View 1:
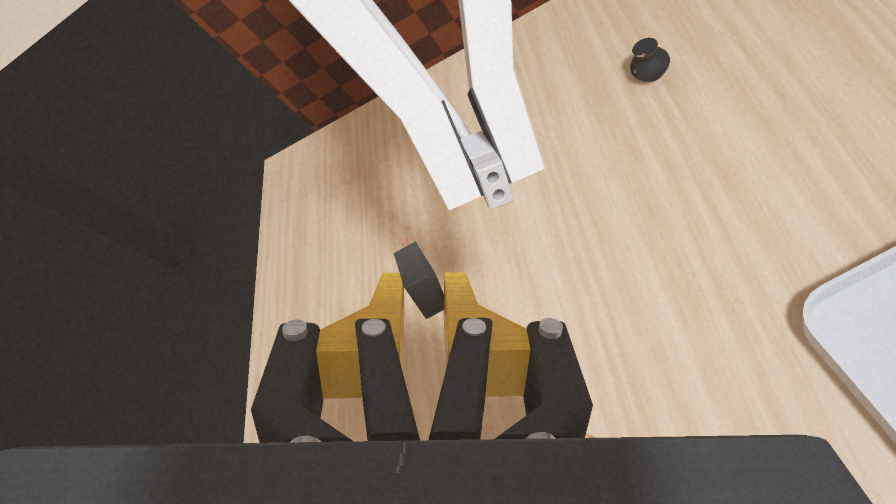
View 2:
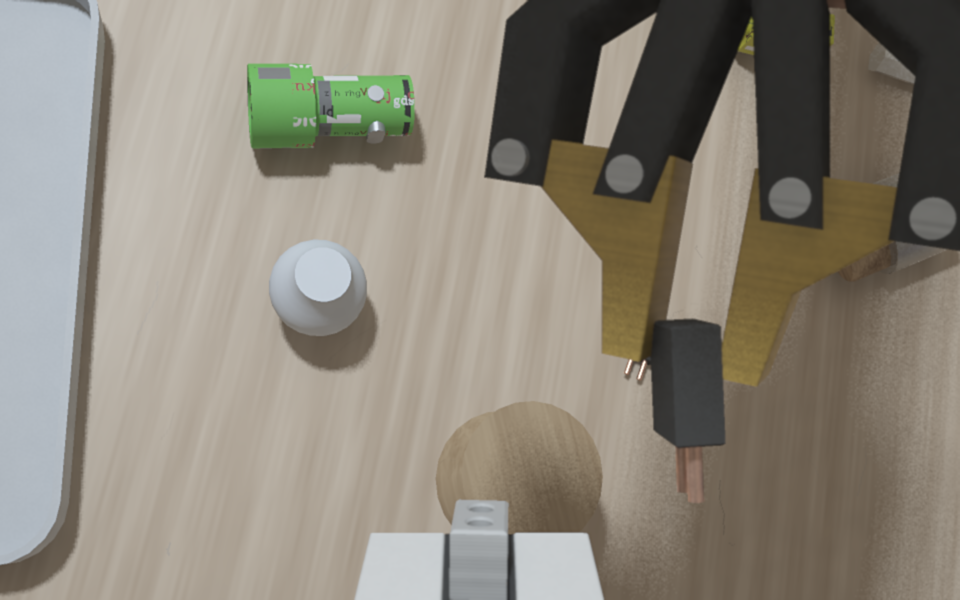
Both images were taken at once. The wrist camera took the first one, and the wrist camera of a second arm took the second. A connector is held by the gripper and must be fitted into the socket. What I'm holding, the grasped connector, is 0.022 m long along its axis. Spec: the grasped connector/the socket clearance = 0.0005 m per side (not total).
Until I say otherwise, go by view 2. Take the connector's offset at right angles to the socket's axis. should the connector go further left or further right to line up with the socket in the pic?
further left
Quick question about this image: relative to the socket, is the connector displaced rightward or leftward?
It's displaced rightward.
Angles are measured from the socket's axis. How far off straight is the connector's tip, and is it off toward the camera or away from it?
3.4°, toward the camera
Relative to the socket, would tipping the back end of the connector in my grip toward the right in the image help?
Yes
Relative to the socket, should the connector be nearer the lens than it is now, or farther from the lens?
Nearer
